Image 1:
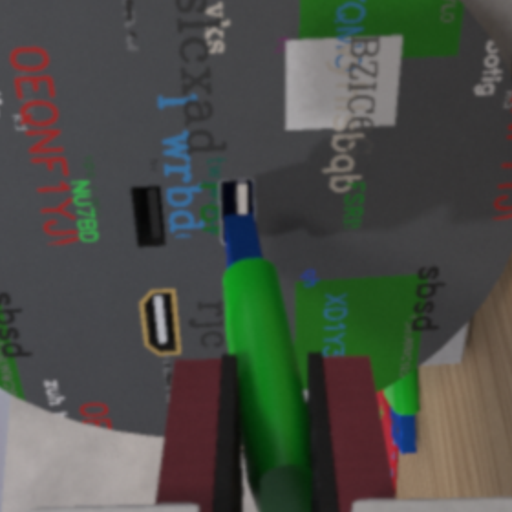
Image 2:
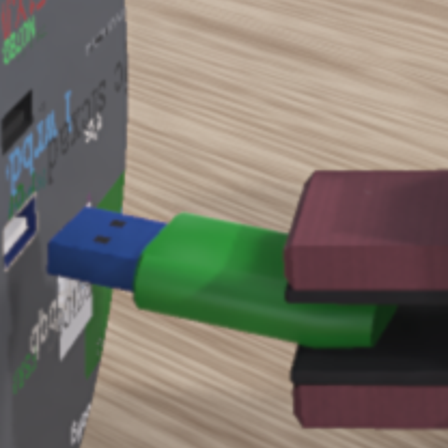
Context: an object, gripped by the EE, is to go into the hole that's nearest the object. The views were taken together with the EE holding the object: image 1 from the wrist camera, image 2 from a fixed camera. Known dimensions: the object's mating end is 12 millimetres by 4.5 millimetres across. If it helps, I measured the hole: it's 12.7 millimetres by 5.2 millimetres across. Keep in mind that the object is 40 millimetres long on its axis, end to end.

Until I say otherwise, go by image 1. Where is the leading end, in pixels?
(240, 241)
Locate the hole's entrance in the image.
(237, 212)
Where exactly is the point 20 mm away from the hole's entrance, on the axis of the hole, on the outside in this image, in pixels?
(244, 301)
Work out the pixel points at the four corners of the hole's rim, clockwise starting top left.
(219, 180), (253, 179), (254, 242), (222, 244)
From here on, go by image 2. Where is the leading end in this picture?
(65, 239)
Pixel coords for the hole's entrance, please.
(20, 231)
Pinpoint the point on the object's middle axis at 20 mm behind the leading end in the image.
(220, 272)
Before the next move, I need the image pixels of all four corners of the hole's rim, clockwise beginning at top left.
(35, 192), (36, 231), (4, 271), (3, 230)
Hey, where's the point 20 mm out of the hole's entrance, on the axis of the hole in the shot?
(178, 246)
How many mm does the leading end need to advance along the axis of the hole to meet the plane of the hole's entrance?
6 mm
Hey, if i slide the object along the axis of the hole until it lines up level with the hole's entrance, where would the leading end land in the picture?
(17, 234)
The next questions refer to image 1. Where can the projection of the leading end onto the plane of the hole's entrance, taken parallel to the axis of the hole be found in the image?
(238, 217)
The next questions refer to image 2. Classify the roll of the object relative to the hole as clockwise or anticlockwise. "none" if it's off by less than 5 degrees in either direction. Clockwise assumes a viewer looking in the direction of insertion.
none
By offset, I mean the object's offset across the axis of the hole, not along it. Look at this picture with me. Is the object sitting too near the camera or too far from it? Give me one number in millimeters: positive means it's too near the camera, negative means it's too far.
+1 mm
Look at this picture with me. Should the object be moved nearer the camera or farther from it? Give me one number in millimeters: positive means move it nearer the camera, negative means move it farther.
-1 mm
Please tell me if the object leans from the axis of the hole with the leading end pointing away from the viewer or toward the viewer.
Away
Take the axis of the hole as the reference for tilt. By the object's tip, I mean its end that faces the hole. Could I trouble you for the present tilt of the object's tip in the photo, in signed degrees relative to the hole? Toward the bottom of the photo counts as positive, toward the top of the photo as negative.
-6.1°
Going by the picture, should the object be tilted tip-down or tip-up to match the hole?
tip-down
